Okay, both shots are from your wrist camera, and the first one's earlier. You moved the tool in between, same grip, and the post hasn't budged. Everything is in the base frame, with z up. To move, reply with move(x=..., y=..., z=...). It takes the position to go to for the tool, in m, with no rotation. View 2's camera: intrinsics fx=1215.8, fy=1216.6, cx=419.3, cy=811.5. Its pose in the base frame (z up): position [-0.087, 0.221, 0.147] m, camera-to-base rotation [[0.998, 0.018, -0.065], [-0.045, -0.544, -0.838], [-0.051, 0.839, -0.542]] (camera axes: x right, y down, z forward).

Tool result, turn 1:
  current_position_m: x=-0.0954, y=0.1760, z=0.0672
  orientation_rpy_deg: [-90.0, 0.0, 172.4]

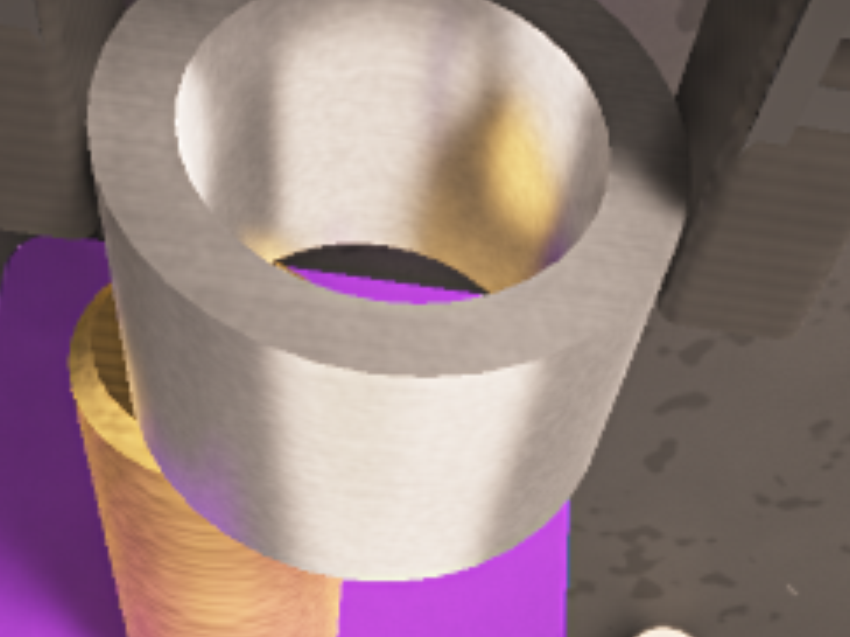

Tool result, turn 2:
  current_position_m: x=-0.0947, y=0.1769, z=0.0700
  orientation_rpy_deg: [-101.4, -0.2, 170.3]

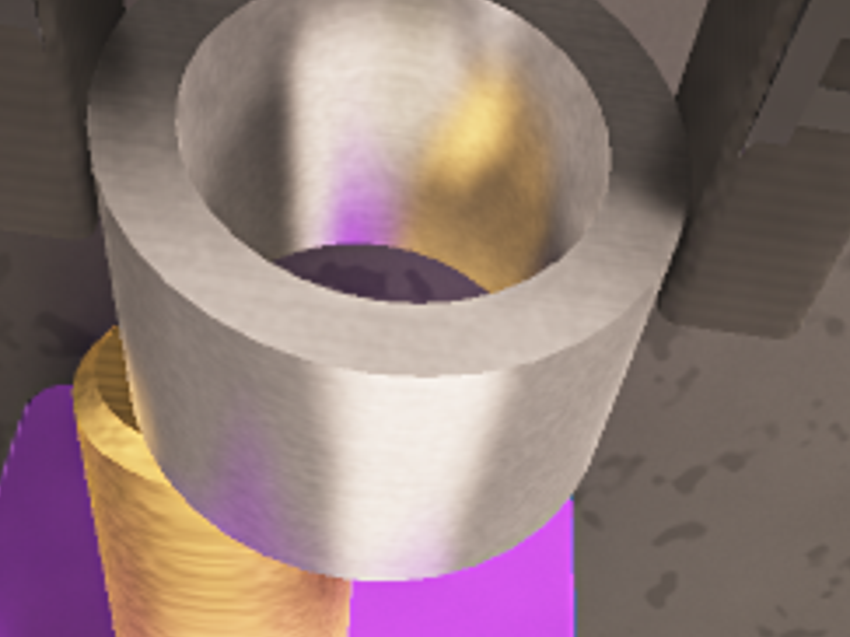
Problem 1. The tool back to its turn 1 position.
move(x=-0.0954, y=0.1760, z=0.0672)

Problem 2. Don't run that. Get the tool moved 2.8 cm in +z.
move(x=-0.0947, y=0.1769, z=0.0980)
